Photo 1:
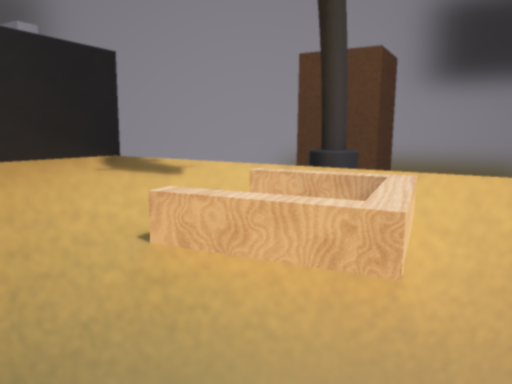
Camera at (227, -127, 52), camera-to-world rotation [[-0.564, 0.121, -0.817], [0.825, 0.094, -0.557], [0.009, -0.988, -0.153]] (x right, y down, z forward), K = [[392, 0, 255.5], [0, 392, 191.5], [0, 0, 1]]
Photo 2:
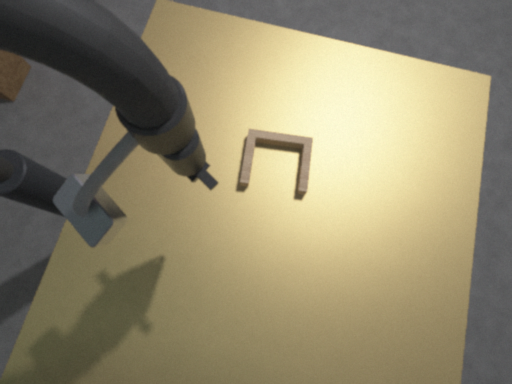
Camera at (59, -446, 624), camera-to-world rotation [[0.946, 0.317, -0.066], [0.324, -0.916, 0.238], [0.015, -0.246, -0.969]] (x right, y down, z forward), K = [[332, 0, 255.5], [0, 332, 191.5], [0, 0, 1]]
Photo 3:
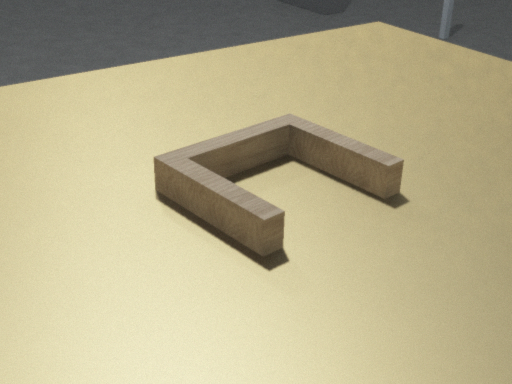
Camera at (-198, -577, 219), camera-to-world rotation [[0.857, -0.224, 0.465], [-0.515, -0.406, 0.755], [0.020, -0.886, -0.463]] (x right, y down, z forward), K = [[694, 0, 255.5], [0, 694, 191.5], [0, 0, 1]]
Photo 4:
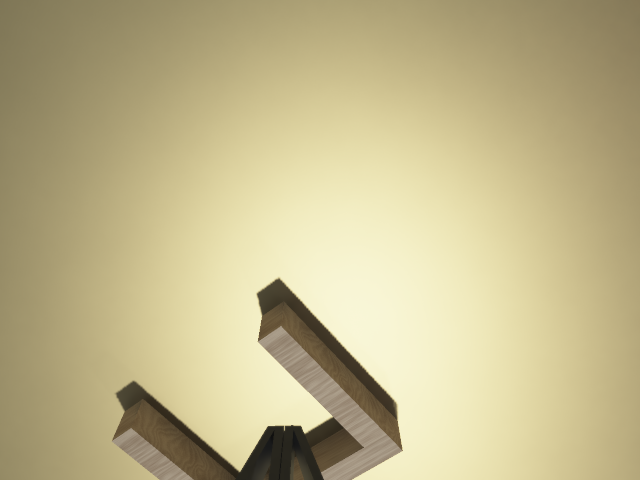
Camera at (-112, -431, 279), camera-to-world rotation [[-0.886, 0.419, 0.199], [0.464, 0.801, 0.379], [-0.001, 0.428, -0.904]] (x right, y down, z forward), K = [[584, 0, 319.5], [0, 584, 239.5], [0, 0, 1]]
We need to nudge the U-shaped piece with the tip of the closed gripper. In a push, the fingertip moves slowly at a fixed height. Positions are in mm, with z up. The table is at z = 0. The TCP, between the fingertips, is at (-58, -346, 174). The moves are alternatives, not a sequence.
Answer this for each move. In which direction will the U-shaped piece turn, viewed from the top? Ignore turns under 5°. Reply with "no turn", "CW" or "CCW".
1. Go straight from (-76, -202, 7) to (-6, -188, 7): CW
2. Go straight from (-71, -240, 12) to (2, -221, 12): no turn
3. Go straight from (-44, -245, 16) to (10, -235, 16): CCW
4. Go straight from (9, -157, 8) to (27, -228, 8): CCW
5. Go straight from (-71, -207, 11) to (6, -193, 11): CW
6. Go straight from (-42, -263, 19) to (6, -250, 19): CCW
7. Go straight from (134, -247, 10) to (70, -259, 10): CW
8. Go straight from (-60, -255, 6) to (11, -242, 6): CCW
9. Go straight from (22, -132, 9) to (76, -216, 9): CW
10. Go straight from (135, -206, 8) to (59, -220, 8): CW
